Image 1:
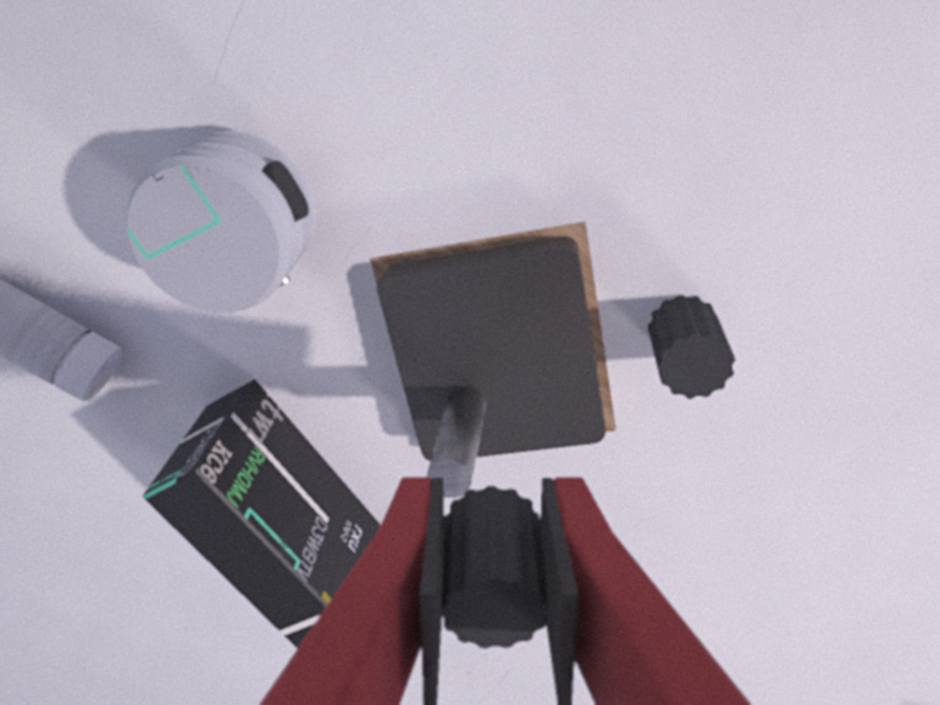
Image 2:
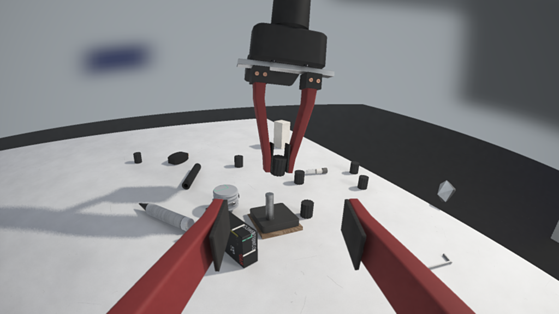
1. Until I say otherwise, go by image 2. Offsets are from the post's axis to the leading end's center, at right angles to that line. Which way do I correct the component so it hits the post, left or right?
left
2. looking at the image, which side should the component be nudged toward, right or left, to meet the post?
left
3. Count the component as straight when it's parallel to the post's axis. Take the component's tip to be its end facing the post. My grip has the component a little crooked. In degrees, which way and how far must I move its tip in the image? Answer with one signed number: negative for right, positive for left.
-7°
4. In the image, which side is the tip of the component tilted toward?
Left
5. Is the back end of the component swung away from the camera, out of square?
No
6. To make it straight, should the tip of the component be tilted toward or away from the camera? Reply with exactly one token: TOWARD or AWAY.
TOWARD
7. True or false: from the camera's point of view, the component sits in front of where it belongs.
False
